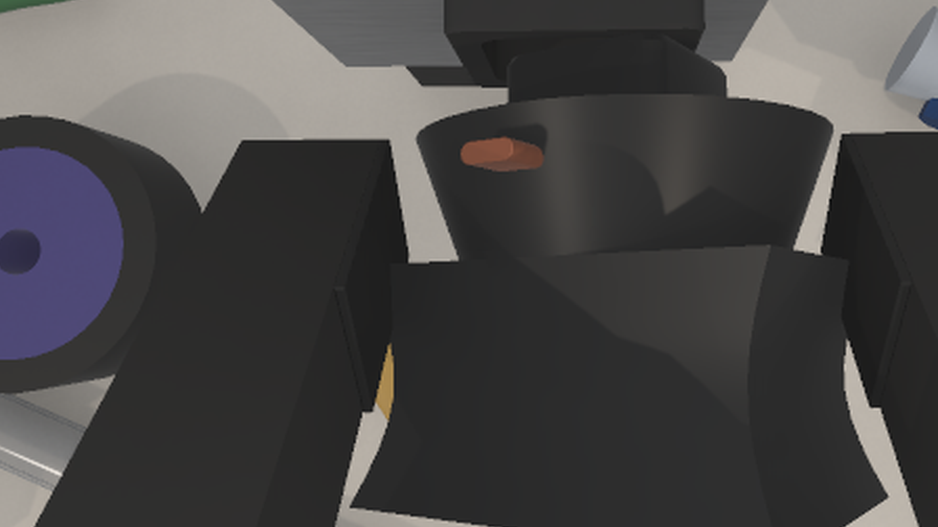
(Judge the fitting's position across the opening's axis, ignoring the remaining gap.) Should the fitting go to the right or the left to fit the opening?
It should go to the left.
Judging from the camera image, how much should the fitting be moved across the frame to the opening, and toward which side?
4.4 mm toward the left
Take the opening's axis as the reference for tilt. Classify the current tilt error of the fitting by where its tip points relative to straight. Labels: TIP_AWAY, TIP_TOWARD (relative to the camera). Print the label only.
TIP_AWAY
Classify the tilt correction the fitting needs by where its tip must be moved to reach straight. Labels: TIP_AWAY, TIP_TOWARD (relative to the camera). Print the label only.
TIP_TOWARD
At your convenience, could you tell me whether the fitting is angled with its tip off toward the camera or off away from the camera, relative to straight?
Away
